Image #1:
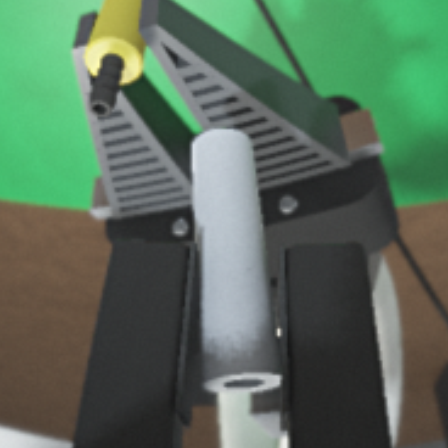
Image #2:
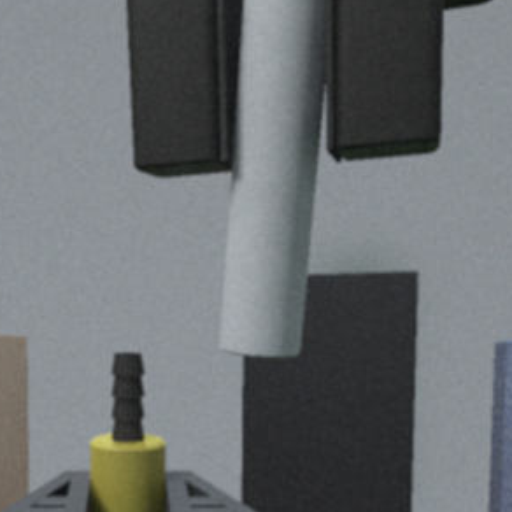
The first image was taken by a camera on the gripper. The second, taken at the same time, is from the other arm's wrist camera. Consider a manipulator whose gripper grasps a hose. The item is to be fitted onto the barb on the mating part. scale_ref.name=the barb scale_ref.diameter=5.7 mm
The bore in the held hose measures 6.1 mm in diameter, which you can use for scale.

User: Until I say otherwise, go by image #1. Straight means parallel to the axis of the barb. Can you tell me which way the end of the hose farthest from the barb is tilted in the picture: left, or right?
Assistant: Right
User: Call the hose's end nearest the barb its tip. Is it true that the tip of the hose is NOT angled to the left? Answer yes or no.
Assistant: no
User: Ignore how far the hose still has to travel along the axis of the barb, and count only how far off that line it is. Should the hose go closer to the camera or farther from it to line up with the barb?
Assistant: Closer
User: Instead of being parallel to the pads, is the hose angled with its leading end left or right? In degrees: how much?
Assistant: 6° left
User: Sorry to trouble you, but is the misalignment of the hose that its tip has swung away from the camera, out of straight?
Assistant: No
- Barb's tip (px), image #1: x=99, y=109
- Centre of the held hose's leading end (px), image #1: x=222, y=146
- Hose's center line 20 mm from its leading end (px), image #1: x=229, y=231
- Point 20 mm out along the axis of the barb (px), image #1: x=79, y=187
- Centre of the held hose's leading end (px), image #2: x=259, y=350
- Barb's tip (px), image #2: x=128, y=353
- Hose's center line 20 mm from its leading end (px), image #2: x=270, y=210
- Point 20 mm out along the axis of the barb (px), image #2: x=128, y=230
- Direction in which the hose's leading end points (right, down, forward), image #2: [-0.04, 0.97, 0.25]
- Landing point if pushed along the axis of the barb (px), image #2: x=258, y=362
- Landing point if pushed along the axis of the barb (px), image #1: x=222, y=140
